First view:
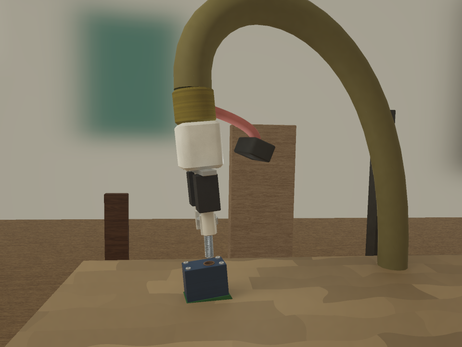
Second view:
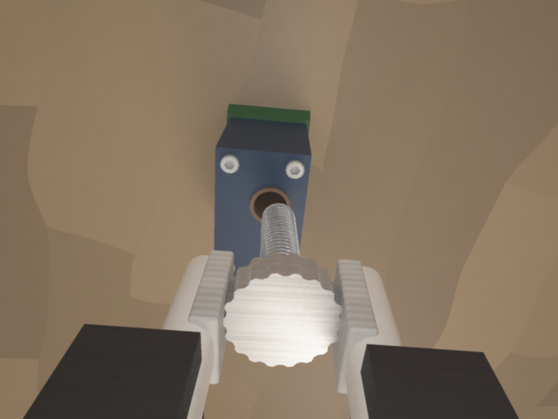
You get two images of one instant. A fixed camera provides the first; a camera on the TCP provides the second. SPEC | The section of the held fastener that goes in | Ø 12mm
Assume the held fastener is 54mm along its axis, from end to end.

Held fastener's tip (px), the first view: (209,256)
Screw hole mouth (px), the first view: (209,262)
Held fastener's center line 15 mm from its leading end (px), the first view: (208,246)
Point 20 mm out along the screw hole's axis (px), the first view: (207,248)
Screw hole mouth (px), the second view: (270,206)
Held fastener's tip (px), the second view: (278,217)
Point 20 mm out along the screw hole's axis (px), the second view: (268,233)
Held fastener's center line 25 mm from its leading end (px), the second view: (280,255)
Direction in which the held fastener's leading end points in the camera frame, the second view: [-0.02, -0.44, 0.90]
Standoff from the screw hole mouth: 9.6 mm
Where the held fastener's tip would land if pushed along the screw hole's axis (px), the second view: (278,205)
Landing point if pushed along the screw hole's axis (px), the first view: (210,263)

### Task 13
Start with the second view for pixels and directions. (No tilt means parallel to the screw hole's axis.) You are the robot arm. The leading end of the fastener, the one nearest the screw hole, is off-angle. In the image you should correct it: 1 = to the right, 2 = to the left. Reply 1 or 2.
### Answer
1

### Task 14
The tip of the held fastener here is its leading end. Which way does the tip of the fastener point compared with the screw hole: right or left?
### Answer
Left

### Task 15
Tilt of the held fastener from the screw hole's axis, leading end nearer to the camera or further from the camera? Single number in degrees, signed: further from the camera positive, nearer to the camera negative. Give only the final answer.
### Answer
+1

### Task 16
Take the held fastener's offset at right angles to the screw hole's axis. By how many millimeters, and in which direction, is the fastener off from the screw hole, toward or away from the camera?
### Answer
0.8 mm toward the camera

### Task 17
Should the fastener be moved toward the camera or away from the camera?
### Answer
away from the camera

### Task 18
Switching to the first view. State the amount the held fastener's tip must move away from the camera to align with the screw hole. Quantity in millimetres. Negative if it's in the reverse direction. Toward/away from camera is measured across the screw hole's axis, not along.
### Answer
+3.0

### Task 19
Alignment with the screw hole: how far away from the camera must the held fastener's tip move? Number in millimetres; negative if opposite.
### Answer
+3.0
